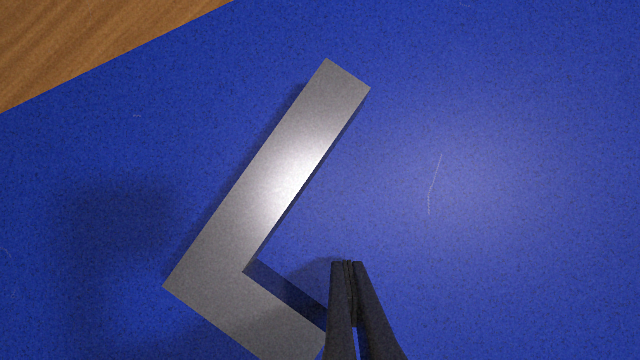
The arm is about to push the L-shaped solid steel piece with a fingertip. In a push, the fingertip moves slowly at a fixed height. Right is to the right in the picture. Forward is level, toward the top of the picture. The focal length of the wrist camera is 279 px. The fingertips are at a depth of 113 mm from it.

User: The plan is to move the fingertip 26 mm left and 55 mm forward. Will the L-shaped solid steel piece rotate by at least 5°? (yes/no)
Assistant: yes

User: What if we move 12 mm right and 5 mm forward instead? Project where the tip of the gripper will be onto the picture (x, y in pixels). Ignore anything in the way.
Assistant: (376, 260)

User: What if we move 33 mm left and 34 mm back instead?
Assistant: (264, 358)

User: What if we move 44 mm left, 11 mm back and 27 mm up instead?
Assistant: (210, 332)
